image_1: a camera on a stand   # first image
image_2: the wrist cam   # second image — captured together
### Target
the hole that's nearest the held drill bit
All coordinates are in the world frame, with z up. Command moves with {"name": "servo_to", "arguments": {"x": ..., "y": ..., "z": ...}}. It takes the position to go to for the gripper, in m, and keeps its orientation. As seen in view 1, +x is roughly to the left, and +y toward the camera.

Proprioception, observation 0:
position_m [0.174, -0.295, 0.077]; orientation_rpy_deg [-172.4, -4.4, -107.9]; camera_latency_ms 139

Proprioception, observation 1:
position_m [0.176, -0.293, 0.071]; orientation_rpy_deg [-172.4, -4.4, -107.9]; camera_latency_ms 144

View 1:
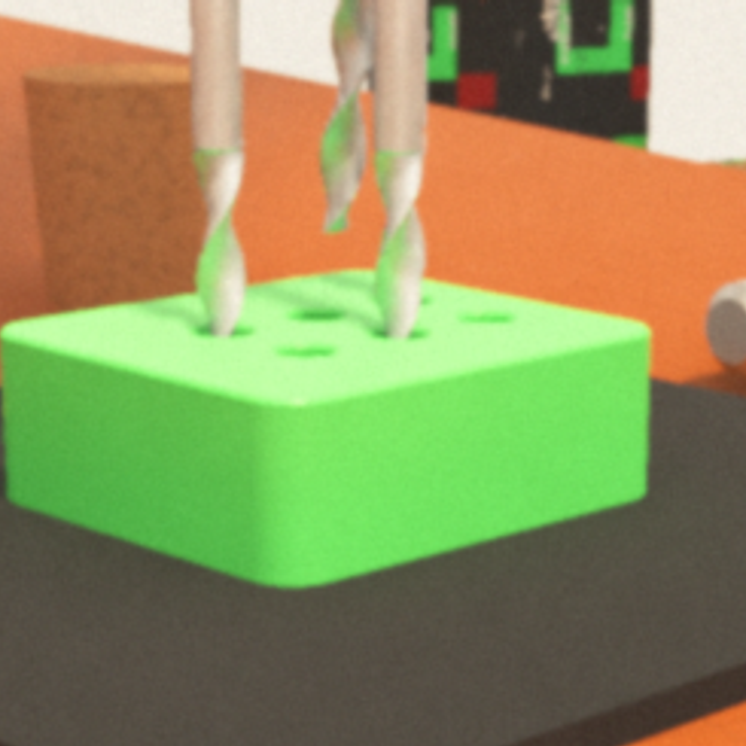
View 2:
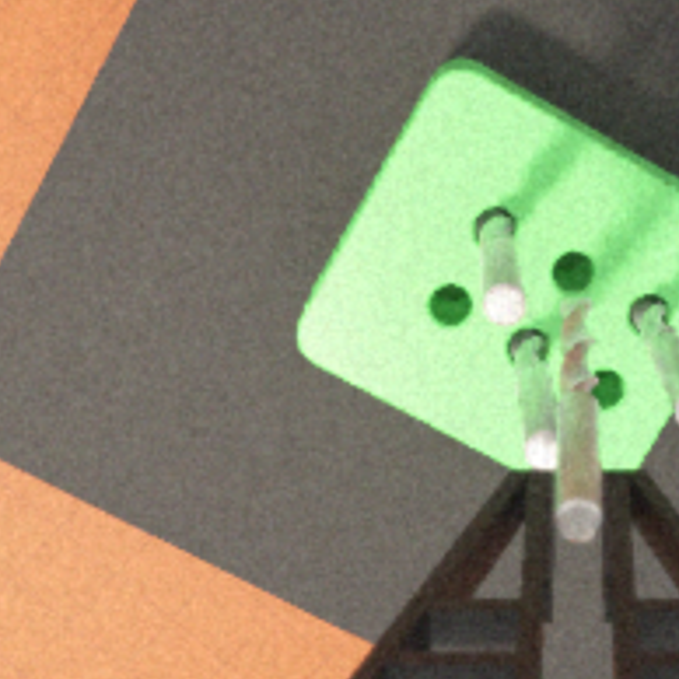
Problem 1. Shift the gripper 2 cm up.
{"name": "servo_to", "arguments": {"x": 0.176, "y": -0.293, "z": 0.091}}
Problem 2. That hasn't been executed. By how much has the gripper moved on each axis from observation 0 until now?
[0.002, 0.002, -0.006]
